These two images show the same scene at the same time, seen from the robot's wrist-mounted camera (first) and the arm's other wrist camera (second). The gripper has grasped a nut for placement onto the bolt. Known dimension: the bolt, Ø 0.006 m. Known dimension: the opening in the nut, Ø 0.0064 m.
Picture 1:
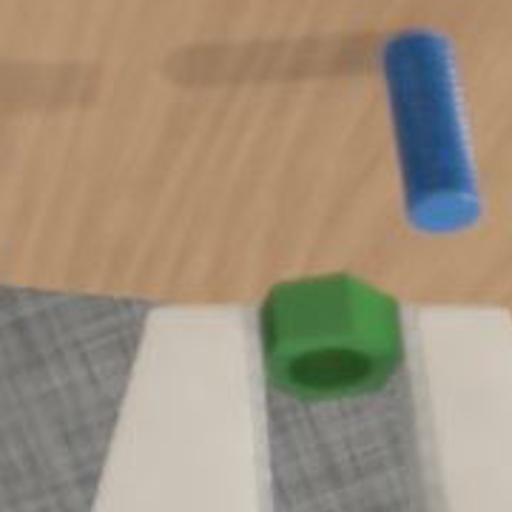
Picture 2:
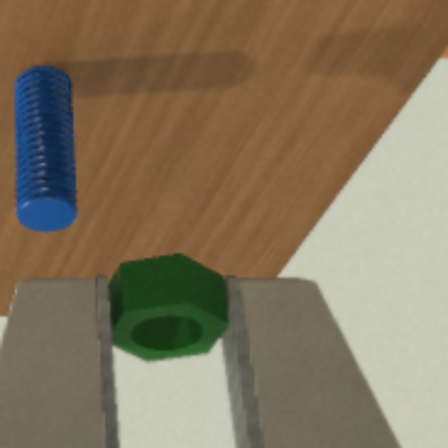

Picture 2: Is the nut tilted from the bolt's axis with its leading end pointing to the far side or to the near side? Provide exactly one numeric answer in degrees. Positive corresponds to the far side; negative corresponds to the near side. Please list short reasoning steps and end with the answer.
If it were straight, the nut would be seen about 59° from end-on
It's seen about 60° from end-on
Its tail end leans 60 - 59 = 1° to the far side, so its leading end points to the near side
Answer: -1
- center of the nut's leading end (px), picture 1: (323, 307)
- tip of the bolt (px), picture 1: (444, 215)
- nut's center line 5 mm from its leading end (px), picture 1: (329, 367)
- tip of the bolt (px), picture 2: (46, 216)
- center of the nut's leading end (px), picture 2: (161, 282)
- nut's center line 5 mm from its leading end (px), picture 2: (166, 332)
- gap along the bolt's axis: 7.6 mm
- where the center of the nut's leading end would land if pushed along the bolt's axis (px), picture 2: (154, 212)
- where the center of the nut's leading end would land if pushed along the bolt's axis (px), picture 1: (313, 221)
